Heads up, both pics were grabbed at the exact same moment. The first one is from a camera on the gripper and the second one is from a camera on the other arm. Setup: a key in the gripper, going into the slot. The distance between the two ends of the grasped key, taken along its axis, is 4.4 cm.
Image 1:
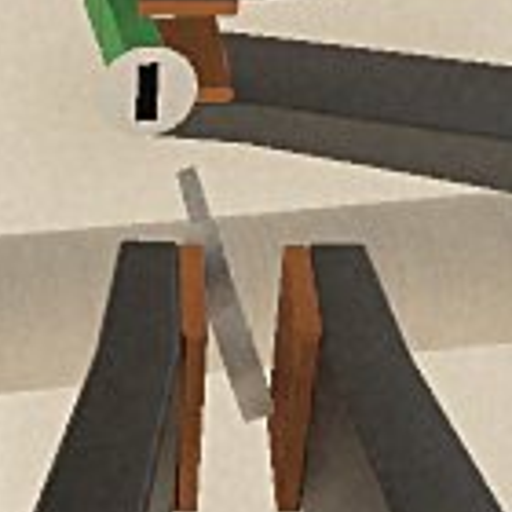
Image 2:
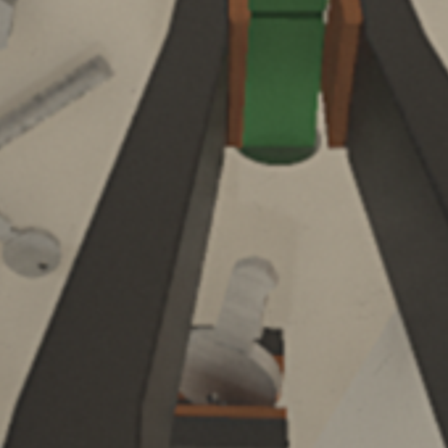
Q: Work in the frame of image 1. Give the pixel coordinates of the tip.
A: x=192, y=188

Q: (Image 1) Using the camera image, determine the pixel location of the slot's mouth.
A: x=147, y=92

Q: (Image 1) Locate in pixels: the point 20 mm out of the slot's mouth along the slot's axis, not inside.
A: x=176, y=167

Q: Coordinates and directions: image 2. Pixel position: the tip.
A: x=261, y=263

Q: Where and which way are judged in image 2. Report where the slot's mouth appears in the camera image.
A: x=275, y=136

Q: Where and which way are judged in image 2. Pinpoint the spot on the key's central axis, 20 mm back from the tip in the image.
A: x=238, y=332

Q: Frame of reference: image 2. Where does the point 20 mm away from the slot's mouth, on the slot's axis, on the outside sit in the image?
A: x=270, y=230

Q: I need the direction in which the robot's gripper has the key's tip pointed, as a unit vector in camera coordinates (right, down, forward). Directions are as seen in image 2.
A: [0.18, -0.79, -0.58]

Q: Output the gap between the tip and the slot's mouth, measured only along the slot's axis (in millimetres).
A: 27.0

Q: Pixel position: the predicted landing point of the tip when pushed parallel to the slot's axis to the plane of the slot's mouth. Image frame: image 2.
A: x=268, y=139

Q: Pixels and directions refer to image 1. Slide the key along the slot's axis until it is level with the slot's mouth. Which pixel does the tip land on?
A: x=151, y=84

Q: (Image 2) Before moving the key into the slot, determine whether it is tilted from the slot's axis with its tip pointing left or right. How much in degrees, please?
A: 10 degrees right

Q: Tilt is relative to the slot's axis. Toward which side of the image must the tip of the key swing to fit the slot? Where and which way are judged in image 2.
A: Left

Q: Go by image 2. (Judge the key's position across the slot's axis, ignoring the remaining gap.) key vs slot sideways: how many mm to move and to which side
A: 1.2 mm, right

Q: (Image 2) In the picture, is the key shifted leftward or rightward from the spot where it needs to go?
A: It's shifted leftward.

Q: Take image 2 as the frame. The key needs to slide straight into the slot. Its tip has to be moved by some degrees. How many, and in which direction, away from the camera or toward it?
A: 5 degrees, away from the camera.

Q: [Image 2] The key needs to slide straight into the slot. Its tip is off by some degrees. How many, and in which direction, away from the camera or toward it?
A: 5 degrees, toward the camera.

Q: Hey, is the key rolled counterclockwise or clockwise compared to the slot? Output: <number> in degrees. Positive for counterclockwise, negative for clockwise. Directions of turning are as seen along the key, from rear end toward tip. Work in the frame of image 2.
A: 18

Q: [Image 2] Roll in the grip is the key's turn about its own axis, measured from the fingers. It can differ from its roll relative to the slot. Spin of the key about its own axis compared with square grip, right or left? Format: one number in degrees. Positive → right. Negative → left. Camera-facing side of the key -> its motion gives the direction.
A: -19

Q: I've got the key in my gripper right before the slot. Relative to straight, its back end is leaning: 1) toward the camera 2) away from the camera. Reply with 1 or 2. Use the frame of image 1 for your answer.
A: 1

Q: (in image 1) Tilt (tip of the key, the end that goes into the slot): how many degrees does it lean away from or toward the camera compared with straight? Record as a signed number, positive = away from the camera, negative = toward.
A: 11°

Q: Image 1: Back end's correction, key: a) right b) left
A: a

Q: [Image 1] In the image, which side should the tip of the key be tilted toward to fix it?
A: Left
